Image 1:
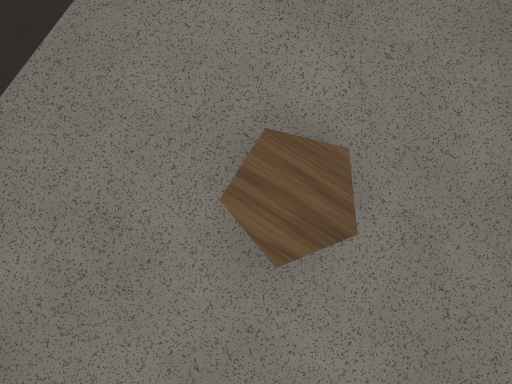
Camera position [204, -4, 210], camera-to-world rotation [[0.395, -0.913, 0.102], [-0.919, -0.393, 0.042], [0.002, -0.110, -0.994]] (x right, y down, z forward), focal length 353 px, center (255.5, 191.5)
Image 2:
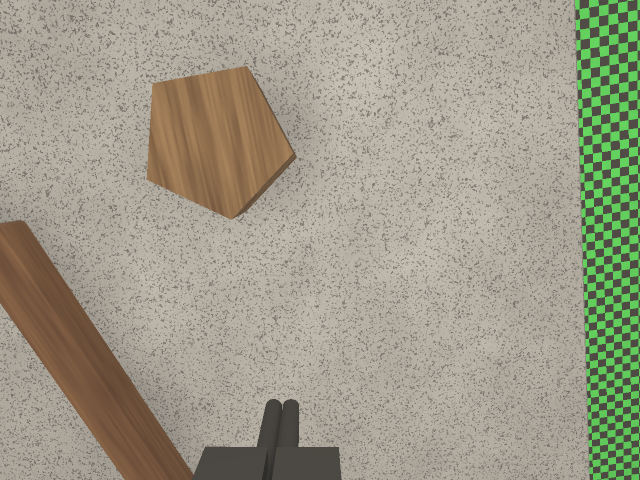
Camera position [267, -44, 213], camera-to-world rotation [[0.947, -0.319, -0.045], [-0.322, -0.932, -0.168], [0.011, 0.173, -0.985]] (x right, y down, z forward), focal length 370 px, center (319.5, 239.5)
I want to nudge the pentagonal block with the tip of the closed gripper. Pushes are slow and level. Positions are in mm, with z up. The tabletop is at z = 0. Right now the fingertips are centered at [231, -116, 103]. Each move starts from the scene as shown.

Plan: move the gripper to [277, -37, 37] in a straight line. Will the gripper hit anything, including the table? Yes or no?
No

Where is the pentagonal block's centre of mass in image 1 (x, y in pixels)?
[289, 198]

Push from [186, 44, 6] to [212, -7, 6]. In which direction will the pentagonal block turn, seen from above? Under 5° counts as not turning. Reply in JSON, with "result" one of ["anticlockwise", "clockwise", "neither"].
{"result": "anticlockwise"}

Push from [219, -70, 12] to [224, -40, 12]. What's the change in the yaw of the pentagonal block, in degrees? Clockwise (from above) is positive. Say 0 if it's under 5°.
0

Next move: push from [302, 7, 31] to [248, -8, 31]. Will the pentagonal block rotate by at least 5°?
No
